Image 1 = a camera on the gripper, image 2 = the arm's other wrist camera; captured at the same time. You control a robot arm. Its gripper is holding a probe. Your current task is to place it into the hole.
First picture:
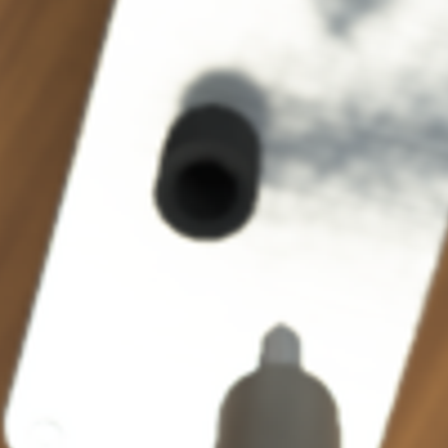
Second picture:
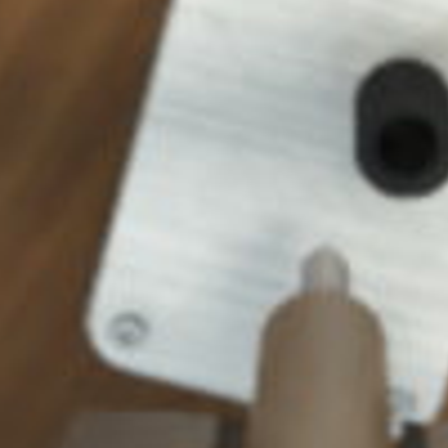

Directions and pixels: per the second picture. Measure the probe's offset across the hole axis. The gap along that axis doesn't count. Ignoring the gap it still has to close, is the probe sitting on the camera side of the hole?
Yes
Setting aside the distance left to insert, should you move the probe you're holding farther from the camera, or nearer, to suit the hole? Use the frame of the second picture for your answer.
Farther
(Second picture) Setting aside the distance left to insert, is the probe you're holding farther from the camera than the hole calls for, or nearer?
Nearer
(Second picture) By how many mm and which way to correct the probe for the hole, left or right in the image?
8.5 mm right
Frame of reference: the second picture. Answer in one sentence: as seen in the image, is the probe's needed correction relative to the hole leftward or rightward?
Its needed correction is rightward.
